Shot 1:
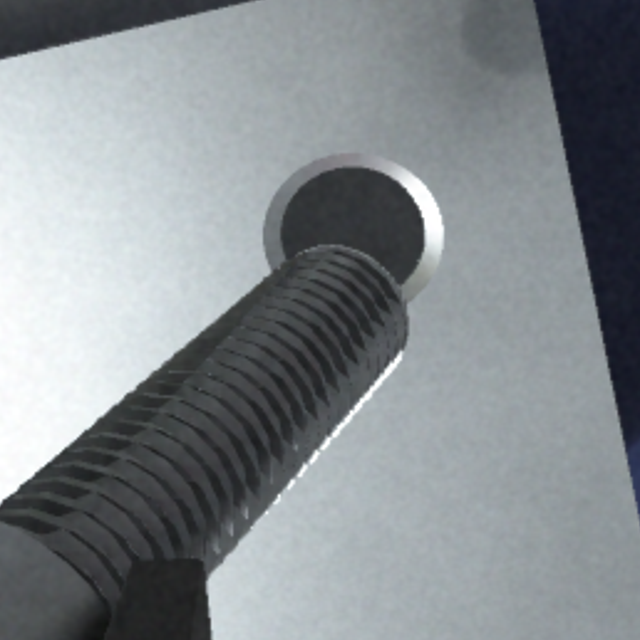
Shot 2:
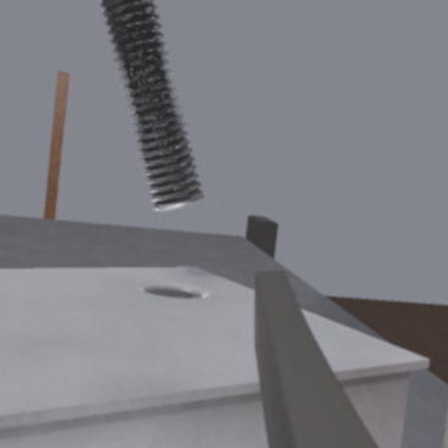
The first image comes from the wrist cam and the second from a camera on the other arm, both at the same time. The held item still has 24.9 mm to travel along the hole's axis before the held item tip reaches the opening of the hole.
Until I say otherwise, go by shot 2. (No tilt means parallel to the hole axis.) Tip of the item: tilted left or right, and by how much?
Right by 20°
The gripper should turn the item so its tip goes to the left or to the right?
So the tip goes to the left.
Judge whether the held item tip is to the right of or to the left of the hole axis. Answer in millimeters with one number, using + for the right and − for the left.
-1.2
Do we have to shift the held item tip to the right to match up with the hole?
Yes
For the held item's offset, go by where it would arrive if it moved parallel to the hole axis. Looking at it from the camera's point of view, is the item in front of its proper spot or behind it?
behind
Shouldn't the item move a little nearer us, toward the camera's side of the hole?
Yes
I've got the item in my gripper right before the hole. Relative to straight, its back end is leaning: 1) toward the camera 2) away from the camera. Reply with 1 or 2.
1
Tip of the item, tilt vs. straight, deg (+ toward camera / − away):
-6°
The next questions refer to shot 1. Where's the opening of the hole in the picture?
(353, 238)
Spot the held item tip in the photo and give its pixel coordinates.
(341, 313)
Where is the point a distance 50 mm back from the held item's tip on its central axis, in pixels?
(99, 550)
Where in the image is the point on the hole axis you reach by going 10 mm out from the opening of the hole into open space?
(351, 270)
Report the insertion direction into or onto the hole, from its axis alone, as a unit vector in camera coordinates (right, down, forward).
[-0.04, -0.42, 0.91]
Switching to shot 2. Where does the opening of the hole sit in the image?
(173, 289)
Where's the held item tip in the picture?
(178, 204)
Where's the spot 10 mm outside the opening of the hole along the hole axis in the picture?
(177, 255)
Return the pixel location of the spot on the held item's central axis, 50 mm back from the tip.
(136, 32)
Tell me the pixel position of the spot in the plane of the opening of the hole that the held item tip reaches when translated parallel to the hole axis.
(169, 288)
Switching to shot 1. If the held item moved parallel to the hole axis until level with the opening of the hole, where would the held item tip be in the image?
(346, 227)
